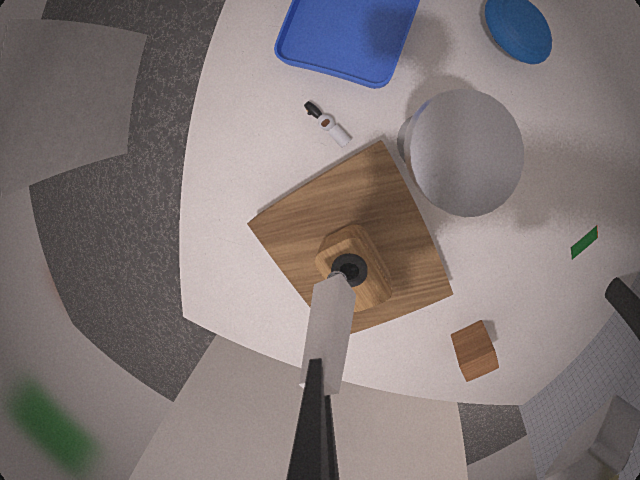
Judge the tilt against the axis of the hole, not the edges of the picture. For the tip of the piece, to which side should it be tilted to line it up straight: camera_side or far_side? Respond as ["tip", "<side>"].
["tip", "far_side"]
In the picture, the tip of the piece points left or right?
left
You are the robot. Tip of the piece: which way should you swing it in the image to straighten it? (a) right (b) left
a
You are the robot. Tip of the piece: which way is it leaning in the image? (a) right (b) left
b
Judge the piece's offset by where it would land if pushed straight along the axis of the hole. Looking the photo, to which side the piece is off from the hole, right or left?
Left
